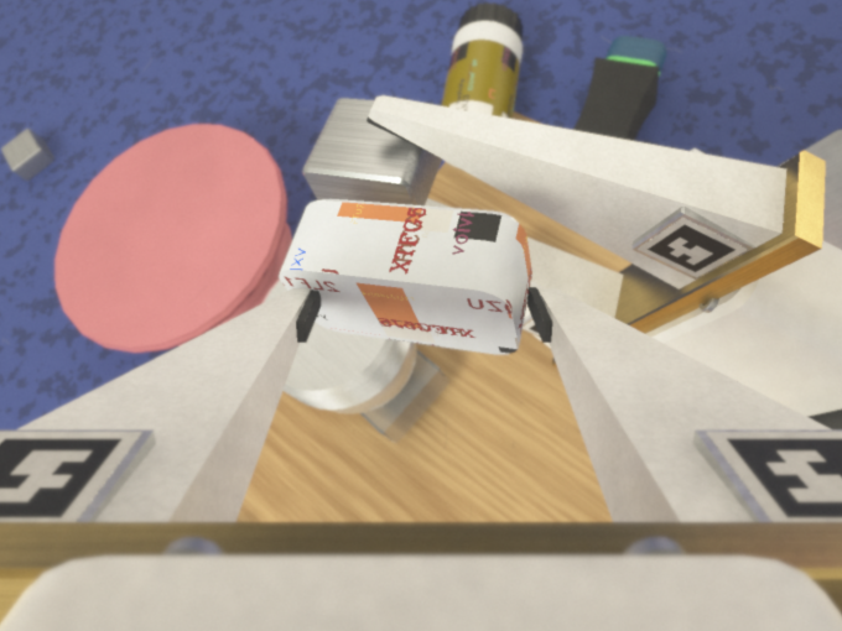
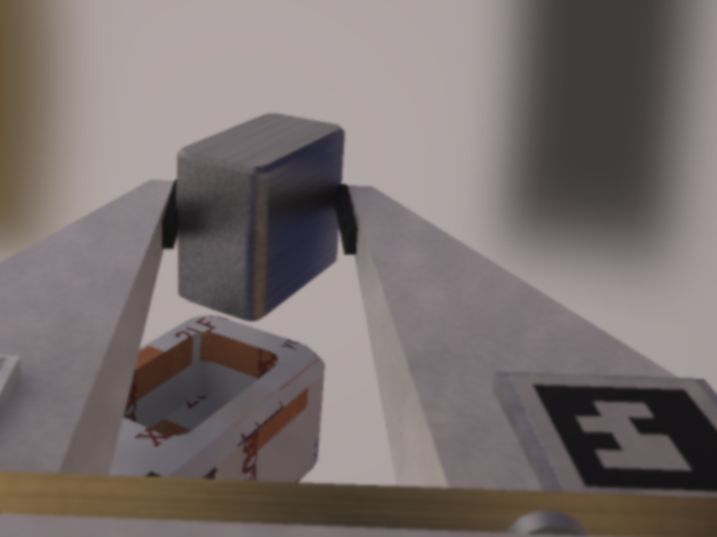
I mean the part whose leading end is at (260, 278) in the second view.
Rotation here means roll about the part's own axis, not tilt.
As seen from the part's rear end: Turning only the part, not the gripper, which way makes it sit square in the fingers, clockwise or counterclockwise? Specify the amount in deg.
counterclockwise, 31°
